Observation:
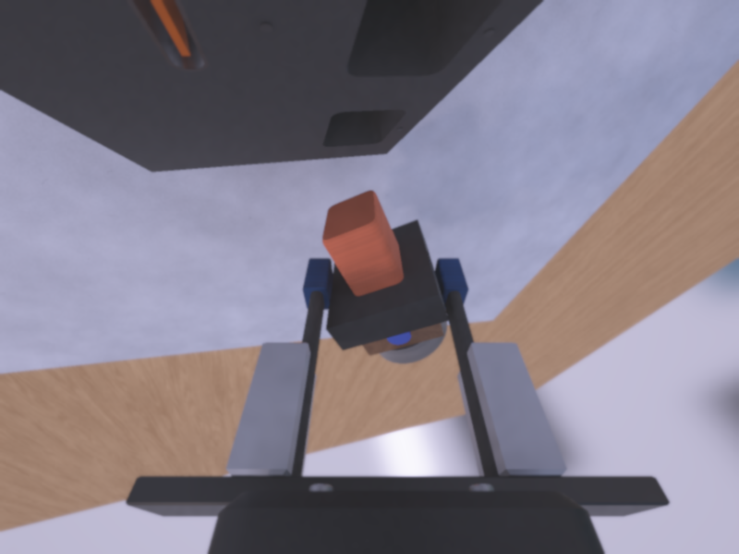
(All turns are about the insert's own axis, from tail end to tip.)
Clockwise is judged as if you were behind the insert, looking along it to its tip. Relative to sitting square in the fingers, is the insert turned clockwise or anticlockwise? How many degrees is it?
clockwise, 1 deg
